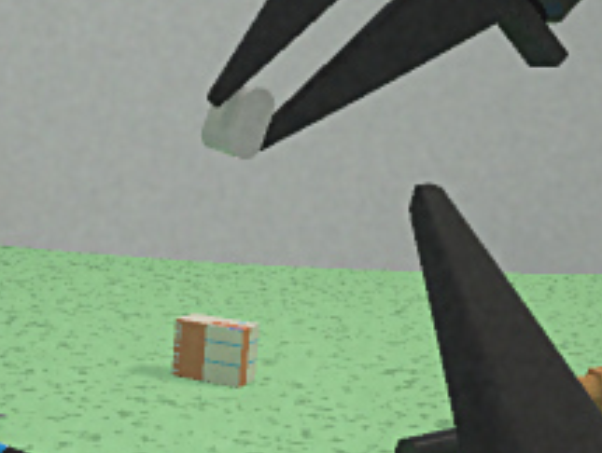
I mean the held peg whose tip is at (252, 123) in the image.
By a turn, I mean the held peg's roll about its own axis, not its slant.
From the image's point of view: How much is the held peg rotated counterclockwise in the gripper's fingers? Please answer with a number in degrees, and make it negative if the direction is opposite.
29

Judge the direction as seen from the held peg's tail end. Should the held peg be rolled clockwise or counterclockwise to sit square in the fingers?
counterclockwise

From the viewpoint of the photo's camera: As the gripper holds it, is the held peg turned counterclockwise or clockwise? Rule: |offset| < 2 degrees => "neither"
counterclockwise
